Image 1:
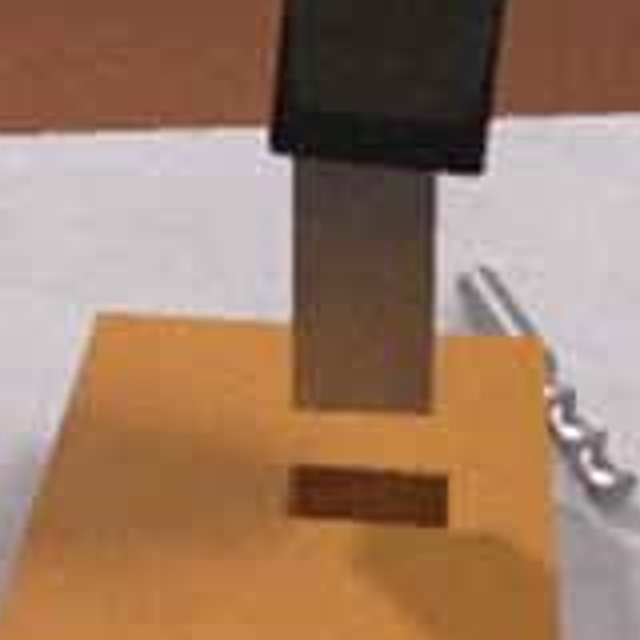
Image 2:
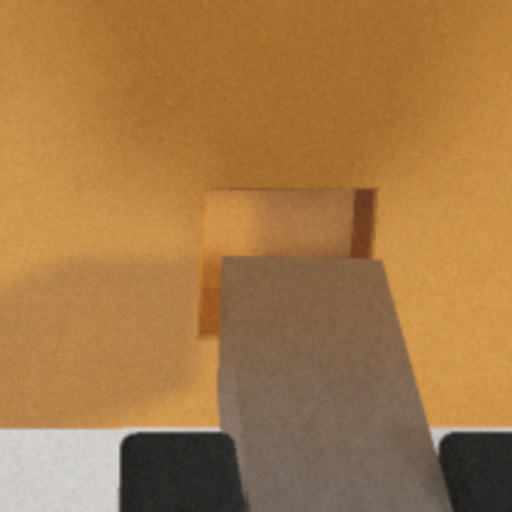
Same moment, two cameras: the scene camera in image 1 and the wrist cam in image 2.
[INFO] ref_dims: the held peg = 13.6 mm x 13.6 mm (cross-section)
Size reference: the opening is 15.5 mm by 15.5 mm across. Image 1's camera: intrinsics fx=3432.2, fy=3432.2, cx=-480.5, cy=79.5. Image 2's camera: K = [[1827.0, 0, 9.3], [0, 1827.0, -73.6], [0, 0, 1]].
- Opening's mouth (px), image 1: [369, 494]
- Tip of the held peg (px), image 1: [364, 388]
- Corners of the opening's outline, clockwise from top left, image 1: [294, 462], [449, 473], [447, 528], [287, 516]
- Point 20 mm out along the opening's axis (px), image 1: [377, 307]
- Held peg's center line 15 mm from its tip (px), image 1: [365, 248]
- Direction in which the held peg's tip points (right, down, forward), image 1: [0.06, 0.96, 0.29]
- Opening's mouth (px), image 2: [286, 265]
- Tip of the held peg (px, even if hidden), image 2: [297, 324]
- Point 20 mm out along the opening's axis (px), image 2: [319, 390]
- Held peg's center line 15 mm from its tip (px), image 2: [315, 422]
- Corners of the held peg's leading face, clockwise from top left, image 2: [227, 258], [374, 261], [366, 389], [222, 385]
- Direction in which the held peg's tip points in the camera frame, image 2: [0.06, -0.32, 0.95]
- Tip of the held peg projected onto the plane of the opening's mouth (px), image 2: [279, 256]
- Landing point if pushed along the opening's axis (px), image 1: [359, 496]
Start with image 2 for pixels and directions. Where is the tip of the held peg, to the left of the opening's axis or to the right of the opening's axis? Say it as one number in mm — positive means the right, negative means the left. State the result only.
-0.4
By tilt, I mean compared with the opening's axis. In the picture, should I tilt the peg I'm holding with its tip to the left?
Yes
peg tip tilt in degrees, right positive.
2
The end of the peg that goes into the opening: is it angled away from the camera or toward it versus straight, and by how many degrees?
Away from the camera, 2°
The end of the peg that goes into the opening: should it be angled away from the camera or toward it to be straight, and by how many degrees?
Toward the camera, 2°
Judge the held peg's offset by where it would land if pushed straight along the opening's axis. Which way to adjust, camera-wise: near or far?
Far.
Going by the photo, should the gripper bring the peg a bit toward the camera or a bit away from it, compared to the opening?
A bit away from the camera, 1.1 mm.
